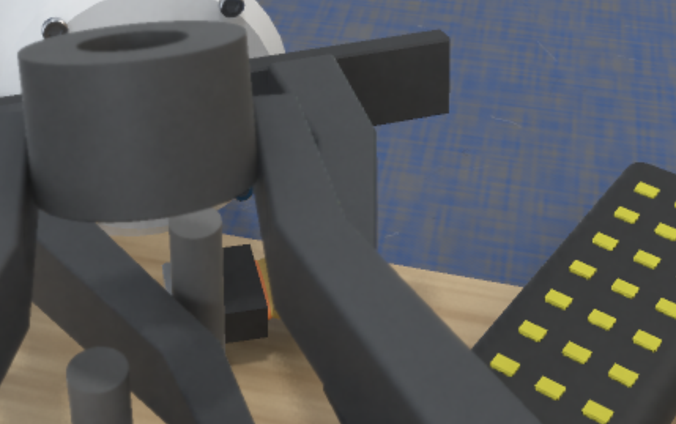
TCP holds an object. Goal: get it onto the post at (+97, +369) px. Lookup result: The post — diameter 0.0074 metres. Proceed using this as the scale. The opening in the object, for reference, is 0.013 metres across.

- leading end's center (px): (147, 186)
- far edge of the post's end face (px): (96, 347)
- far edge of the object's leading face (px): (143, 157)
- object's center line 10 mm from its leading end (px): (139, 102)
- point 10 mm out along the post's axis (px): (91, 305)
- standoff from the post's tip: 20 mm
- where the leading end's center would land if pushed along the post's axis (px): (155, 314)
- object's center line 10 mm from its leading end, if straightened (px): (142, 115)
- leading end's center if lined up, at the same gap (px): (84, 237)
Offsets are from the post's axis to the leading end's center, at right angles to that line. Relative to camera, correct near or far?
Near
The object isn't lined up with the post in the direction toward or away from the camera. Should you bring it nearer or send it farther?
Nearer
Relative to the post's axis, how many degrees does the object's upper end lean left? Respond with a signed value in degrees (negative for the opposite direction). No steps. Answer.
1
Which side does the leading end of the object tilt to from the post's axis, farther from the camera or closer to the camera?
closer
